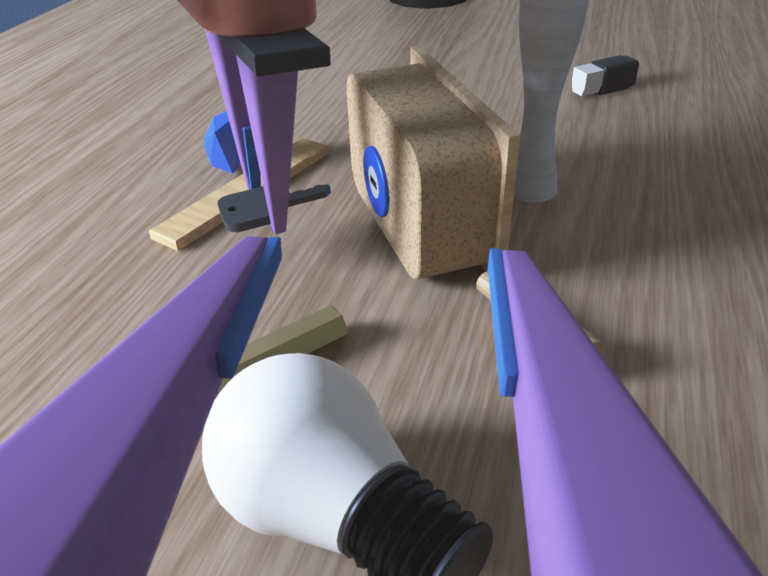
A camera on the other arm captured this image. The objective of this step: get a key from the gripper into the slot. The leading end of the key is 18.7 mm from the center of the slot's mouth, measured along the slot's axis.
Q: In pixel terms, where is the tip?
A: (329, 188)
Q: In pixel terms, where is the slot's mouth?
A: (373, 182)
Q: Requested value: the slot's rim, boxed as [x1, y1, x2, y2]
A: [370, 174, 376, 190]
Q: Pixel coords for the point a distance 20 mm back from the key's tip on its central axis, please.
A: (282, 200)
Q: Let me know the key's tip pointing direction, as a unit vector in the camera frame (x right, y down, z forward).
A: [0.93, -0.28, 0.24]
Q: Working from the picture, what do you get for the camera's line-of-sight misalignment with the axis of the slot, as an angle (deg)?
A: 75.5
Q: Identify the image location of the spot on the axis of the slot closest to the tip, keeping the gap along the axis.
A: (330, 190)
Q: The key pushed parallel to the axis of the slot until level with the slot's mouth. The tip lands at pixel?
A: (373, 180)
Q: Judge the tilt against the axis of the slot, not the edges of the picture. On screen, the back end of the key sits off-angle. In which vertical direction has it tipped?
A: Down
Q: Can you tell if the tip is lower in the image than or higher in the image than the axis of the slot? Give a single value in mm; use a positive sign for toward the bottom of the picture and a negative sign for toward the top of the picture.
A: -0.9
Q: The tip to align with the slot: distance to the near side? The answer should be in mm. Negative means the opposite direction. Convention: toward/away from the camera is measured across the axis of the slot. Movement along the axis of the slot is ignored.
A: -0.6
